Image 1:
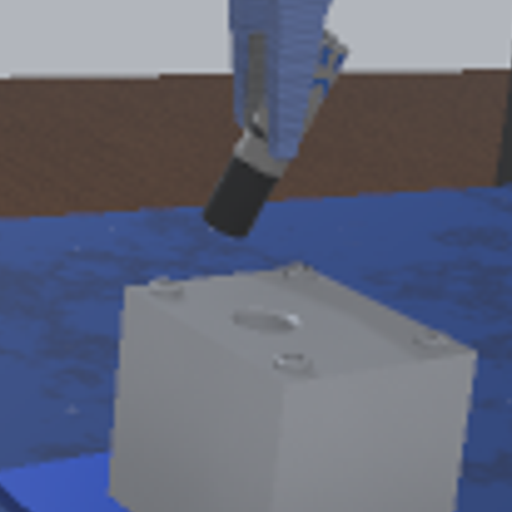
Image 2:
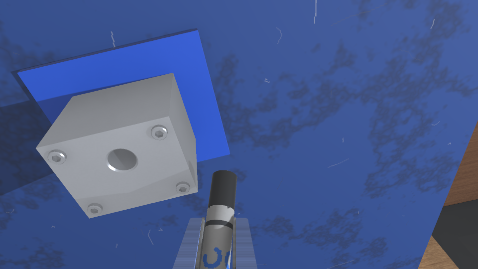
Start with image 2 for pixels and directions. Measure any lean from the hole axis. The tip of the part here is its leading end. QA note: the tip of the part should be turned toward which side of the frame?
Left
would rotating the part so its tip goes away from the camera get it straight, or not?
yes
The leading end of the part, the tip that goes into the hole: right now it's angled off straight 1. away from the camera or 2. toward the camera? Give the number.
2
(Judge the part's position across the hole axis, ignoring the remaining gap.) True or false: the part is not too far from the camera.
False
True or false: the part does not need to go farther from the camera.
True
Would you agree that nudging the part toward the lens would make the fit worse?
No
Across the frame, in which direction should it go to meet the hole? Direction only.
left
